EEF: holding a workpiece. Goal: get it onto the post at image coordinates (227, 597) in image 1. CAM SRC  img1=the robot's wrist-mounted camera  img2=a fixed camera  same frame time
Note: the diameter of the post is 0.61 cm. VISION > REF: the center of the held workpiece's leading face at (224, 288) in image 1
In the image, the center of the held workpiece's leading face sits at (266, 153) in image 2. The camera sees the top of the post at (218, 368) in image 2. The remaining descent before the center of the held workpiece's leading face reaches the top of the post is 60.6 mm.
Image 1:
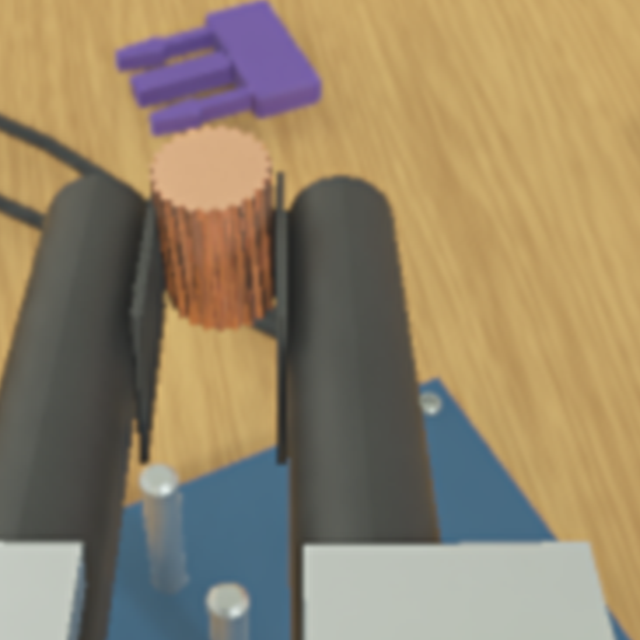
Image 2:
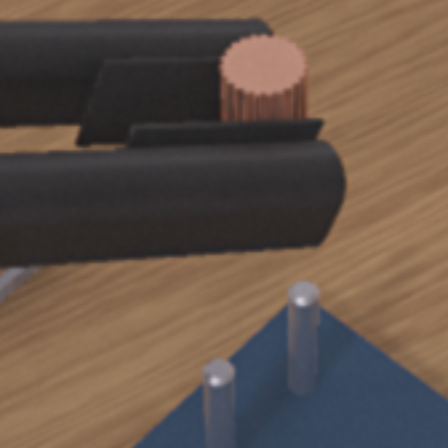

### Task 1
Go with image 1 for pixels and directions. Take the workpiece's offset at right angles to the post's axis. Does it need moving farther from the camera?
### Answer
No.

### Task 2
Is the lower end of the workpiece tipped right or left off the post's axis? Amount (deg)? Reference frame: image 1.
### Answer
3 degrees right

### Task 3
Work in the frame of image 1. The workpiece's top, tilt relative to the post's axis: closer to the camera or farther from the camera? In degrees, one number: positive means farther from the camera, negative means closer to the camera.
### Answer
0
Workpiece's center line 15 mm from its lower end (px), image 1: (214, 205)
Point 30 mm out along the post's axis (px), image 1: (222, 488)
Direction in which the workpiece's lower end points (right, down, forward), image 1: [0.05, 0.70, 0.71]
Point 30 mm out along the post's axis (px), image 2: (214, 274)
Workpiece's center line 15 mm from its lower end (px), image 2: (264, 91)
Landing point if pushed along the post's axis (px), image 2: (267, 356)
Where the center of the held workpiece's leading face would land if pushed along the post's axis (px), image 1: (233, 542)

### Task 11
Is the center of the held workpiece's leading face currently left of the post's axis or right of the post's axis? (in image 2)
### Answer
Right

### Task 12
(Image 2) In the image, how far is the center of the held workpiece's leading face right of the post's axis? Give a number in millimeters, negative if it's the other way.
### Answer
9.6
